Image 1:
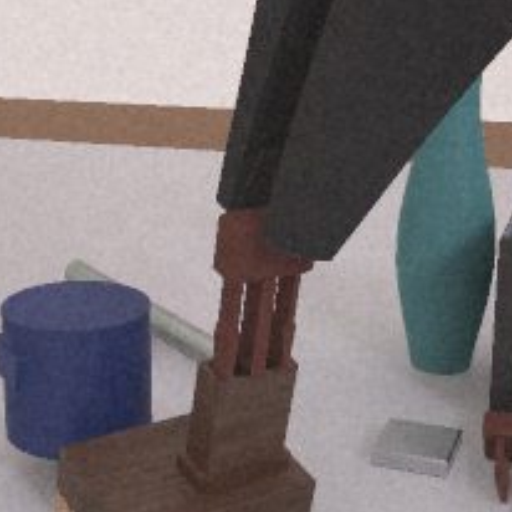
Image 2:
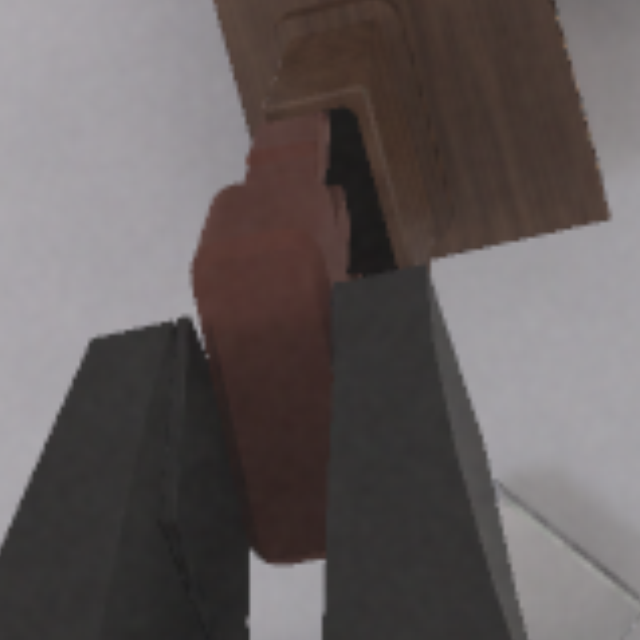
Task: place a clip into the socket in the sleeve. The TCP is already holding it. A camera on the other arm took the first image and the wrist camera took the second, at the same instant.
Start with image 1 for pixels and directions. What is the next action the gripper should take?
Twist the clip 3° anticlockwise, as seen from its rear end. Shift the clip 3 mm away from the viewer. Then slide it straight in.

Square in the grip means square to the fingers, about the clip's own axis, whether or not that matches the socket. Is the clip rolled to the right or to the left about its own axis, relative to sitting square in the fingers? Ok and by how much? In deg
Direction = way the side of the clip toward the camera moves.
3° left

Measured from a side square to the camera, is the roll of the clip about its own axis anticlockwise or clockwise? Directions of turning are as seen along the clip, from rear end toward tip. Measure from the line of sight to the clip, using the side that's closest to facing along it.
Anticlockwise
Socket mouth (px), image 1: [249, 361]
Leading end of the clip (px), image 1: [250, 368]
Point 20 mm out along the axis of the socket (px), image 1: [260, 288]
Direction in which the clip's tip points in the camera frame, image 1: [-0.09, 0.92, 0.38]
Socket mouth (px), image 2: [343, 217]
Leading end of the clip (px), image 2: [311, 209]
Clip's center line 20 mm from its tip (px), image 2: [299, 293]
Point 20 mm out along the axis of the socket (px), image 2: [326, 305]
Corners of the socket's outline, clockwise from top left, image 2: [277, 122], [353, 104], [410, 313], [333, 330]
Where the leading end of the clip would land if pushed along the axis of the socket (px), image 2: [311, 208]
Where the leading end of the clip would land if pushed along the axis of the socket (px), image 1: [250, 369]

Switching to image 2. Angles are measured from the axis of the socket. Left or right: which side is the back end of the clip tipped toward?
Right

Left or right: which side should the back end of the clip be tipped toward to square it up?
Left
